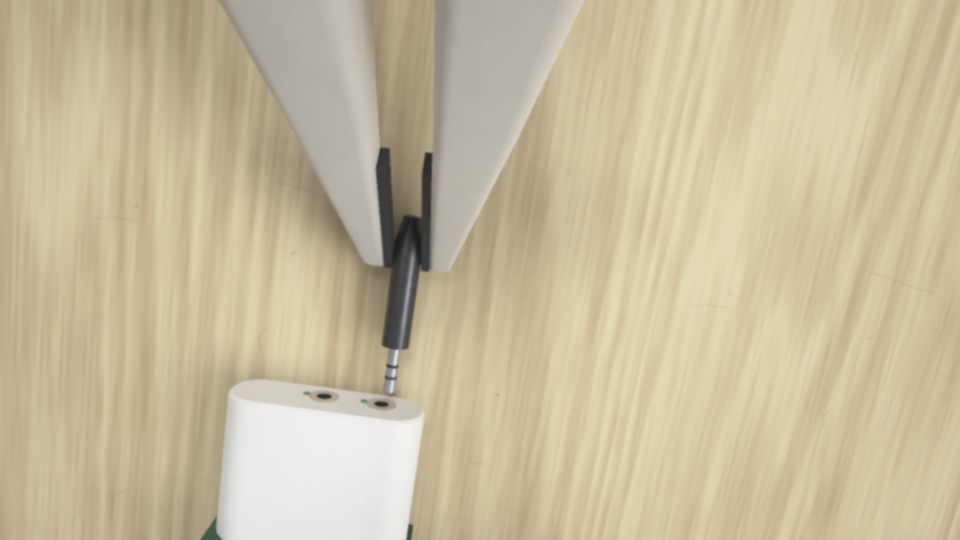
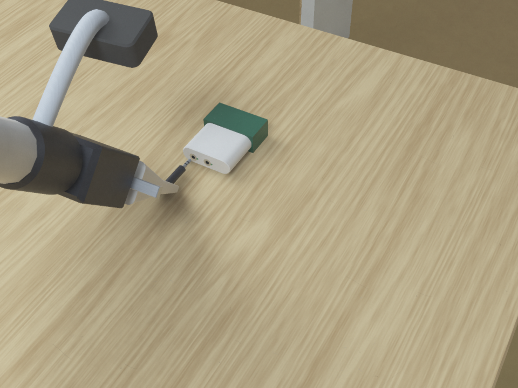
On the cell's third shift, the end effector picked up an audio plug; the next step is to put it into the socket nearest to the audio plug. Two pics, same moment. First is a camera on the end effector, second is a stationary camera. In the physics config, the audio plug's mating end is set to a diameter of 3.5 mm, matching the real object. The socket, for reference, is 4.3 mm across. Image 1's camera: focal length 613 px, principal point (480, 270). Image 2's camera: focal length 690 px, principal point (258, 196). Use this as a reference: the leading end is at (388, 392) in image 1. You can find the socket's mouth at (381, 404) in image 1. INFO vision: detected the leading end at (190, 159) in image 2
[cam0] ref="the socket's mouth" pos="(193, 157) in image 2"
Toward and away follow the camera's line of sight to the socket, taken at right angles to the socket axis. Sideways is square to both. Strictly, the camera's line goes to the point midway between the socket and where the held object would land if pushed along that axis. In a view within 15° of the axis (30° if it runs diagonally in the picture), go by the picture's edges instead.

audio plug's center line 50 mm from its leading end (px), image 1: (412, 219)
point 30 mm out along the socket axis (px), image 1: (395, 302)
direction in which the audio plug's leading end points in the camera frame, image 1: [-0.15, 0.97, 0.17]
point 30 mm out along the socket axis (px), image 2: (175, 175)
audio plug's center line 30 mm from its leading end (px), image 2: (172, 178)
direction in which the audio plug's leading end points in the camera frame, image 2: [0.49, -0.63, 0.60]
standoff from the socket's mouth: 3 mm
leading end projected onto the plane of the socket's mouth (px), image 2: (192, 157)
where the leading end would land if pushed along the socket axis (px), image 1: (387, 403)
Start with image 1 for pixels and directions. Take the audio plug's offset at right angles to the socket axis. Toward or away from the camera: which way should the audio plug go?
Toward the camera
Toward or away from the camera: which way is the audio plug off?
Away from the camera
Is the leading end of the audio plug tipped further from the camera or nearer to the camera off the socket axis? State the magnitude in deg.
0 deg
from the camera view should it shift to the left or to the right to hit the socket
to the left
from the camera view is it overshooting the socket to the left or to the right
to the right
